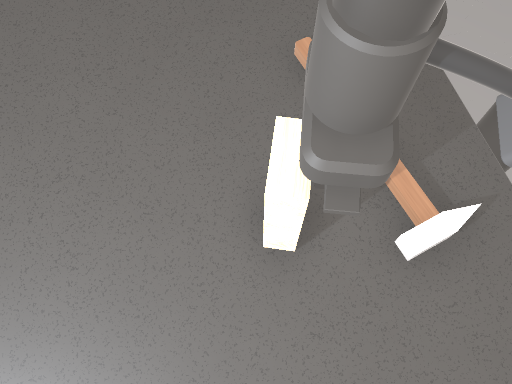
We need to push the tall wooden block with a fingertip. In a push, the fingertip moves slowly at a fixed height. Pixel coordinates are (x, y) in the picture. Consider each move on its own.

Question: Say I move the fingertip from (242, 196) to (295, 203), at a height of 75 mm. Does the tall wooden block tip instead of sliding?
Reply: Yes.

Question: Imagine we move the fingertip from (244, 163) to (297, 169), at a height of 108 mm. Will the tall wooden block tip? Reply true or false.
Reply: true

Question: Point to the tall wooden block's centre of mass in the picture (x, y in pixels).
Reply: (286, 192)
